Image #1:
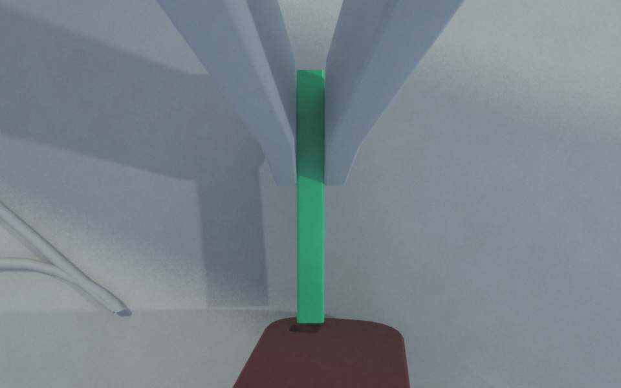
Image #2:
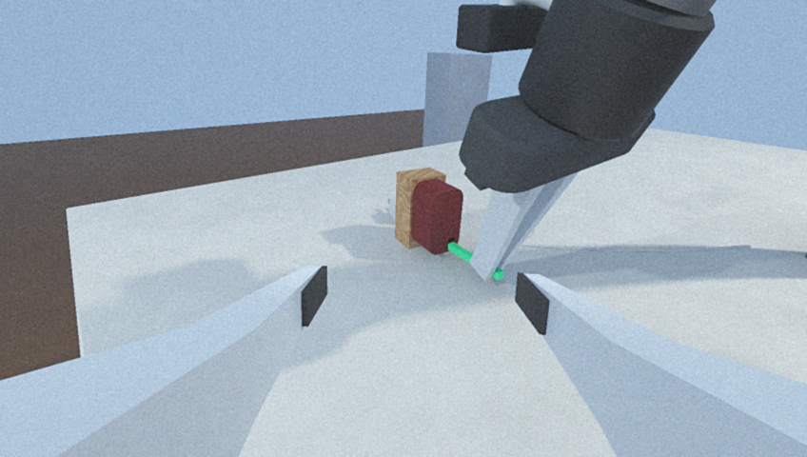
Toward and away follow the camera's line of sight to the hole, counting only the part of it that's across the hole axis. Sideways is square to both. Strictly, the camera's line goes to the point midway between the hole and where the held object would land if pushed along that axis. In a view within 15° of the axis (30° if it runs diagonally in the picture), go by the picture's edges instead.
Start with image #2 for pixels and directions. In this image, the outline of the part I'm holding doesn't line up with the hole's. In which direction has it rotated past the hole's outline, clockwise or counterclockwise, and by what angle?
Counterclockwise, 6°.
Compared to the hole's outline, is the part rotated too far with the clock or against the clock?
against
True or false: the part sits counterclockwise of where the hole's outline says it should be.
True.
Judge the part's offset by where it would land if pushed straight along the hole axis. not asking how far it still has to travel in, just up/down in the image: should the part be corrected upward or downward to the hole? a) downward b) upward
b
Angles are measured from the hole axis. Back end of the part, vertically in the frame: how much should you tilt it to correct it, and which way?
3°, down
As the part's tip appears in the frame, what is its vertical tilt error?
Tip tilted down
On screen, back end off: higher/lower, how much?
Higher, 3°
